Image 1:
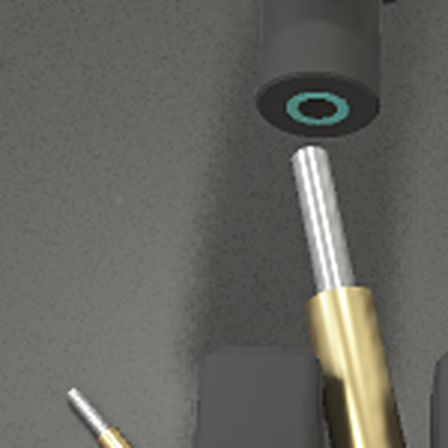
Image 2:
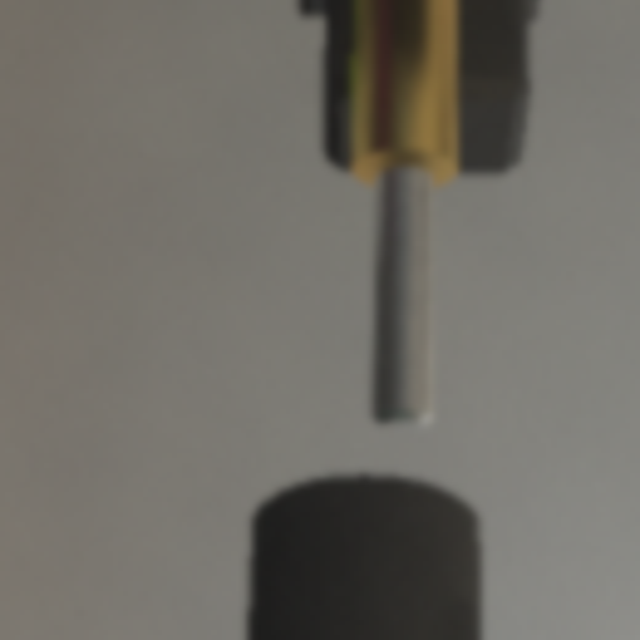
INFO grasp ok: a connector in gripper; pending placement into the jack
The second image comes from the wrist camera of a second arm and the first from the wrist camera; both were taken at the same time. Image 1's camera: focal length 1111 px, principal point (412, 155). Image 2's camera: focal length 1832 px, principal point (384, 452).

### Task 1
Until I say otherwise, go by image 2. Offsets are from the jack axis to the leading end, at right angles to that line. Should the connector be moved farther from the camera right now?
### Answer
No
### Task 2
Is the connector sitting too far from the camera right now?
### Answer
Yes
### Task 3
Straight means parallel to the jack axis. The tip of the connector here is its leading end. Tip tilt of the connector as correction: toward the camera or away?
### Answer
As correction, the tip should be tilted 13° toward the camera.
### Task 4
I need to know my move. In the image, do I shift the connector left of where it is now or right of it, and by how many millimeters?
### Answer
Left of it, 2.2 mm
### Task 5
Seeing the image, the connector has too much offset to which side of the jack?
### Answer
The right
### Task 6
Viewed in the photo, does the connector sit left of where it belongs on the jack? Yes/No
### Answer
No
